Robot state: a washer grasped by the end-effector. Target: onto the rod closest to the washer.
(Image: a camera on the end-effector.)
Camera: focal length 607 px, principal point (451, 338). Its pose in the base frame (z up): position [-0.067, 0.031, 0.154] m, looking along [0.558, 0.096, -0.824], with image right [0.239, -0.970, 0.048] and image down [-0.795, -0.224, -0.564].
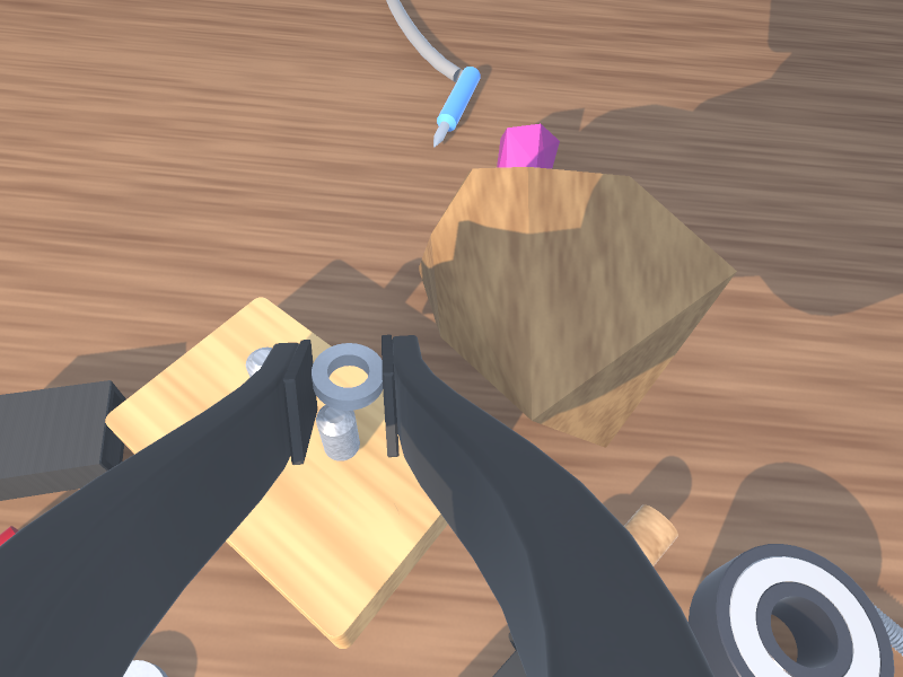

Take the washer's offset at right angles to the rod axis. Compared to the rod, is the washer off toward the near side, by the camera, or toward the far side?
Toward the far side, 7 mm.
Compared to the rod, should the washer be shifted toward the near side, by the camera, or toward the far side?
Toward the near side, 7 mm.
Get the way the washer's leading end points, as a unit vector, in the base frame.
[-0.12, 0.03, -0.99]
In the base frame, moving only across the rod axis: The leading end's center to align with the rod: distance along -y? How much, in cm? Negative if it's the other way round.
-0.1
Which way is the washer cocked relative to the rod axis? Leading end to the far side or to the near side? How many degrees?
near side, 5.1 deg
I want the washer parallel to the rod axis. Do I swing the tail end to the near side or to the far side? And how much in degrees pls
near side, 5.1 deg
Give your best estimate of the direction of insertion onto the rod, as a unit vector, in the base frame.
[0.00, 0.00, -1.00]
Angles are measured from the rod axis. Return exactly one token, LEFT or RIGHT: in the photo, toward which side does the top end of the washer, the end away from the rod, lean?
RIGHT
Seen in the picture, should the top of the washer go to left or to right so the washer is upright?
left
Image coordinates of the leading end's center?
(348, 381)
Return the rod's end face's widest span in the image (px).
21 px
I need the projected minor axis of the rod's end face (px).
18 px
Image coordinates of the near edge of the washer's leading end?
(355, 410)
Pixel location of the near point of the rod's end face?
(336, 423)
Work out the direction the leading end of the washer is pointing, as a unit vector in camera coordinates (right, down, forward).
[-0.11, 0.65, 0.75]
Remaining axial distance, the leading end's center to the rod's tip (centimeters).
0.1 cm
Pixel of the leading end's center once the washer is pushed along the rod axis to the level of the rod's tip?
(349, 384)
